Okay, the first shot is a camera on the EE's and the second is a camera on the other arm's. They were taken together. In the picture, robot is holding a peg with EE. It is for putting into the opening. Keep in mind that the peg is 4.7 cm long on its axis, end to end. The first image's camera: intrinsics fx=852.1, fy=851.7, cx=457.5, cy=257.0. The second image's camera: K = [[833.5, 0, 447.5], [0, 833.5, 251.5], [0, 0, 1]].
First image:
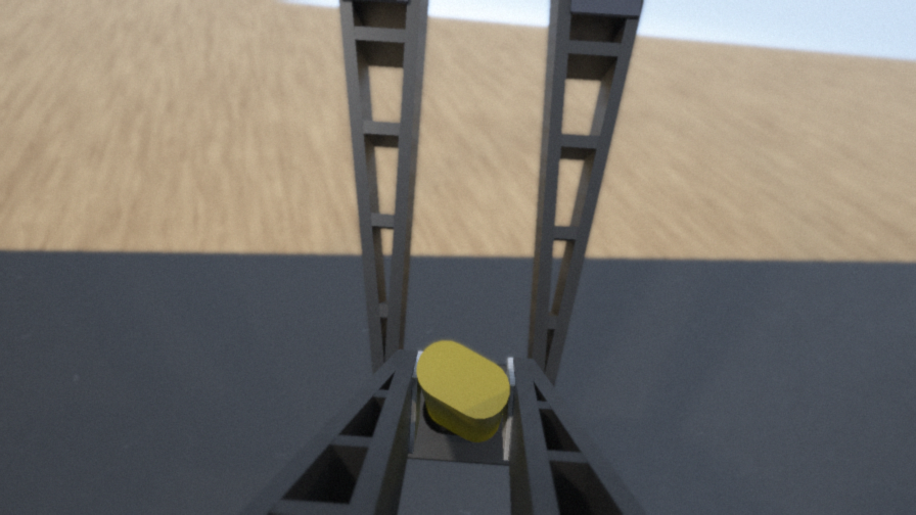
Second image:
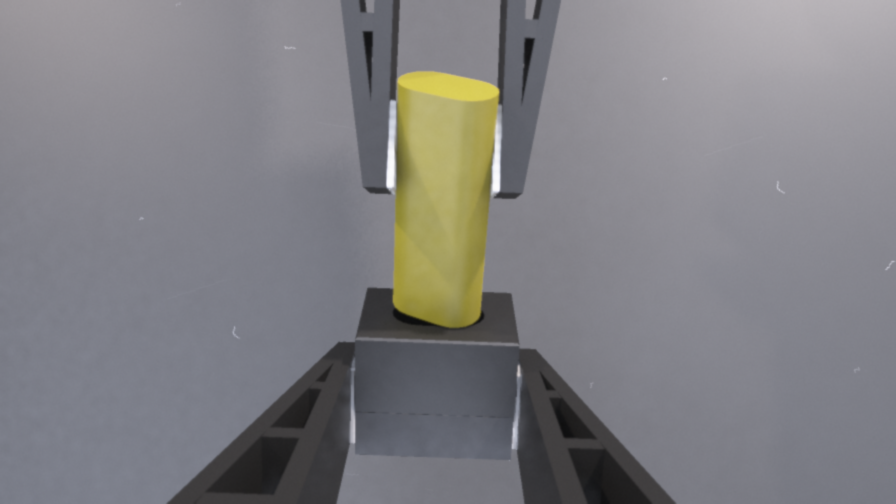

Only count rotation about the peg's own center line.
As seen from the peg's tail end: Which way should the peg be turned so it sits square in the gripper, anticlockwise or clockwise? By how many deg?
Anticlockwise, 26 degrees

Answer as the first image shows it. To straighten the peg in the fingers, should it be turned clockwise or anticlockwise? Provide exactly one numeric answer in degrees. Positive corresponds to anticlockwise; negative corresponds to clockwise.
26

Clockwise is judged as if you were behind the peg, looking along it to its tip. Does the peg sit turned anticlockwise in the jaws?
No

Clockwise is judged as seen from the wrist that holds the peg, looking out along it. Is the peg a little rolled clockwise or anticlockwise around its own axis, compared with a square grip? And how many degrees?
Clockwise, 26 degrees

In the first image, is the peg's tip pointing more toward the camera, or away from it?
Away
